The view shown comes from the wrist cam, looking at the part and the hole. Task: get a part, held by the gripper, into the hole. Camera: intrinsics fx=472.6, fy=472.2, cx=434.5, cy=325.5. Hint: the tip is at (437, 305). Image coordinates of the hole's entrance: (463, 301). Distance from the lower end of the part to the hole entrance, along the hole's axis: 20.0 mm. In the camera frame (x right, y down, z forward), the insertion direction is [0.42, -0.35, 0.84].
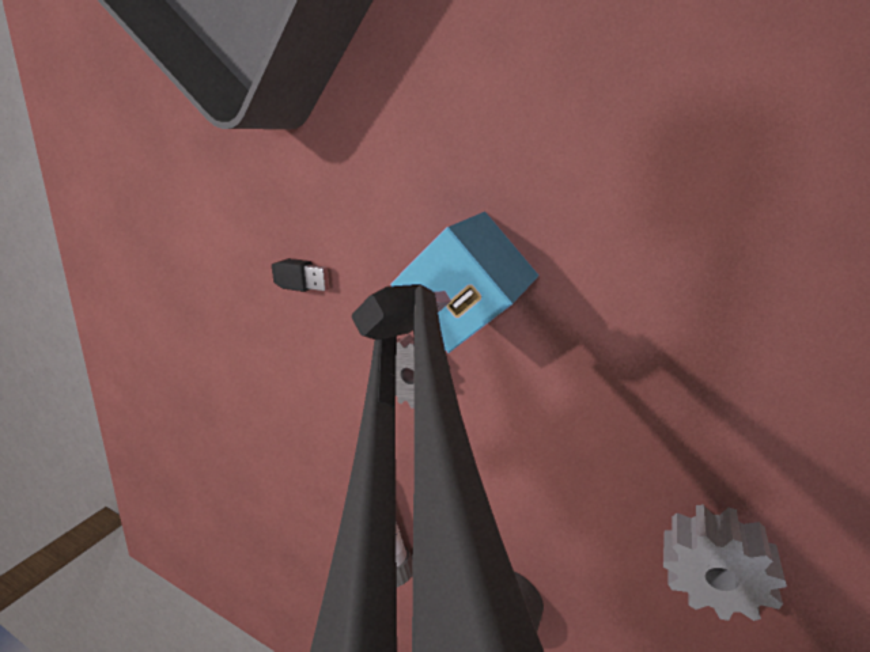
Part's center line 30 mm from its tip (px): (375, 314)
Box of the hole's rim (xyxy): [448, 286, 479, 316]
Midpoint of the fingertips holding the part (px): (404, 308)
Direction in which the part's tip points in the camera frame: [0.60, -0.12, 0.79]
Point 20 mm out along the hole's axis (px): (441, 319)
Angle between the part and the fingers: 53 degrees
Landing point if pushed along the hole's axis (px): (459, 289)
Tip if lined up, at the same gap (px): (441, 319)
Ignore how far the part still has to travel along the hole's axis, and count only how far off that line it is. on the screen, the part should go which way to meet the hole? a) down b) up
a
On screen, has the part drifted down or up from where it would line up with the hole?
Up
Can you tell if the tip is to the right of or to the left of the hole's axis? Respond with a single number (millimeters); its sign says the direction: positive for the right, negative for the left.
-1.7
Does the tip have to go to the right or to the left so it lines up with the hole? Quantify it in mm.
Right, 1.7 mm
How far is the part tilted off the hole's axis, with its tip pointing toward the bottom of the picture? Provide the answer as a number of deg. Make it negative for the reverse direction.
11
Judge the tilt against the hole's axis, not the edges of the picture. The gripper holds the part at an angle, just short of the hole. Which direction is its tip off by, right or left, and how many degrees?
Right, 12 degrees
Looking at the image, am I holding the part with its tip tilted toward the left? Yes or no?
No
